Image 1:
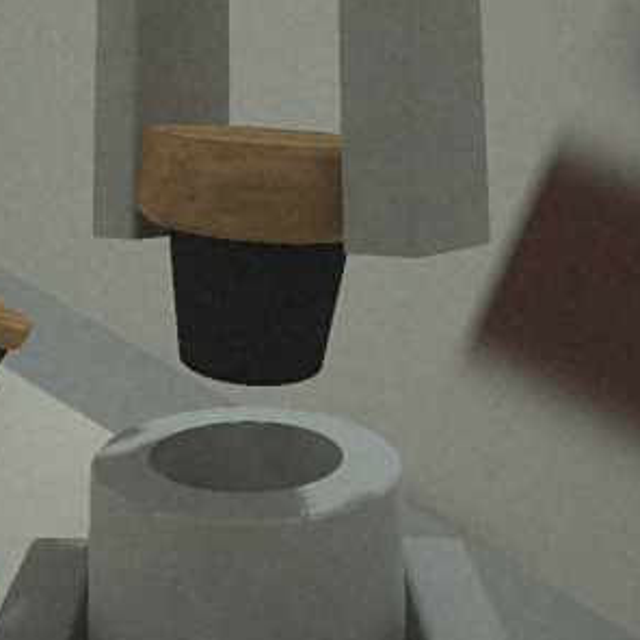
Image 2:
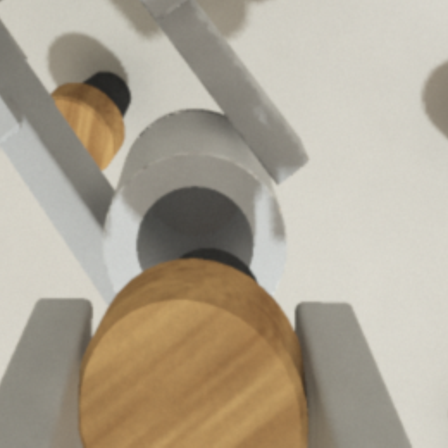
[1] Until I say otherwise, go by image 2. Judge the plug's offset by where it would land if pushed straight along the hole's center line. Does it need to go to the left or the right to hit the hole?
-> left

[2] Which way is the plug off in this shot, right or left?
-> It's off to the right.

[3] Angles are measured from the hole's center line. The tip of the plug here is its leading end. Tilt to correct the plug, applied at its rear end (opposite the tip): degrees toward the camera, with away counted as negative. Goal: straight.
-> -3°

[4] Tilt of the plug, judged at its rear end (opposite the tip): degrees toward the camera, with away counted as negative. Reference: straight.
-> 3°

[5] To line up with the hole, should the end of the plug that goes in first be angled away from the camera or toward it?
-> toward

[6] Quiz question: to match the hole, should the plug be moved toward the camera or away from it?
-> Toward it

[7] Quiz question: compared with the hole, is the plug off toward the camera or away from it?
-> Away from it

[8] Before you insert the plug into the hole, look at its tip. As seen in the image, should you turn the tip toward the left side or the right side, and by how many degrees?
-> The left side, 8 degrees
